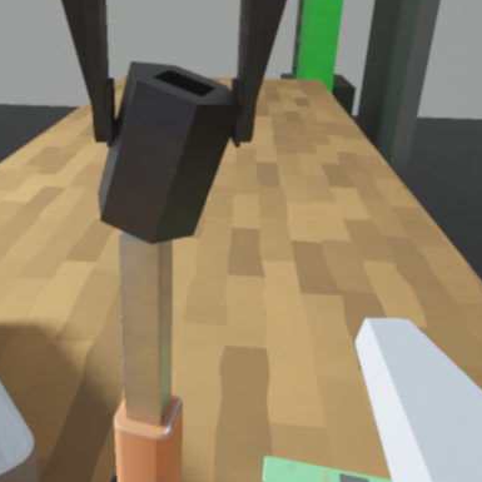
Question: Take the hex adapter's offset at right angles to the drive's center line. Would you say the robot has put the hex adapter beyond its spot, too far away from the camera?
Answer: No
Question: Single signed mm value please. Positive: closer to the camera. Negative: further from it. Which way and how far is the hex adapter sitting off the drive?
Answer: 3.5
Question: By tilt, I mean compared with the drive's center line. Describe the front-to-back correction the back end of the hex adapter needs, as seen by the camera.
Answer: Leaning away from the camera
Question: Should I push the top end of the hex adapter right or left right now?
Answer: Left
